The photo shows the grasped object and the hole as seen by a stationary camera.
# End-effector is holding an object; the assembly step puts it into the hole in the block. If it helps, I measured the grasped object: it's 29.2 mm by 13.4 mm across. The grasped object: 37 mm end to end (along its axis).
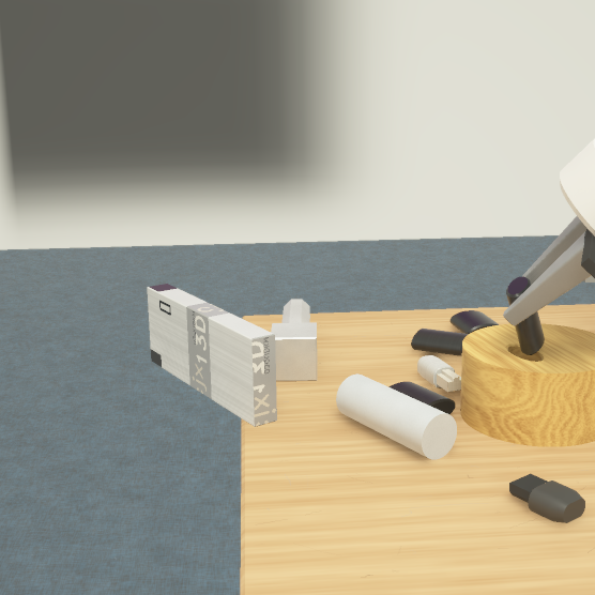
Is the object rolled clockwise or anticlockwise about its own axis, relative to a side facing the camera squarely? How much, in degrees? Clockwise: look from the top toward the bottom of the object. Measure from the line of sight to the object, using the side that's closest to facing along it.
clockwise, 12°
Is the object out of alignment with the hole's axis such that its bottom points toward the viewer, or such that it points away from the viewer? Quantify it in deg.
away, 6°
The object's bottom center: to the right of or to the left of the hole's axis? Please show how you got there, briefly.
Bottom at (533, 345), hole at (524, 352)
Gap along the axis ≈ 3.8 mm
Pushed straight in, it lands at (532, 351)
Its miss has a component of 8.2 px to the right
Scale that way ≈ 1.8 px/mm
Offset = 8.2 / 1.8 = 4.6 mm
Answer: right
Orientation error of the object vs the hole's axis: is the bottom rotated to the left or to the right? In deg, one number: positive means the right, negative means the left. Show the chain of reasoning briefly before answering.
Bottom at (533, 345)
30 mm back along its center line: (520, 296)
If it were straight, that would be at (535, 294)
The difference has a component of 14.8 px to the left
At about 1.83 px/mm, that's 14.8 / 1.83 = 8.1 mm
Its top leans asin(8.1 / 30) = 16° that way, so its bottom points to the right
Answer: 16
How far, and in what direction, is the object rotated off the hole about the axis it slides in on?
37 degrees clockwise
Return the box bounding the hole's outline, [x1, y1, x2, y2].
[507, 344, 542, 360]
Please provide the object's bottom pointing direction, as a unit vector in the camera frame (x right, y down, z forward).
[0.29, 0.92, 0.28]
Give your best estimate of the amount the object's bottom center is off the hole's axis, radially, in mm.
5.3 mm
